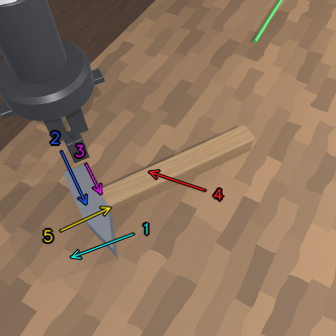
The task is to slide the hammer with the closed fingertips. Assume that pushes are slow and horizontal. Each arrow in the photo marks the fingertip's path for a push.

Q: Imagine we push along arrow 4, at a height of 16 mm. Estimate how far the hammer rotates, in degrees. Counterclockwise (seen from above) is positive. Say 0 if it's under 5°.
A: 23
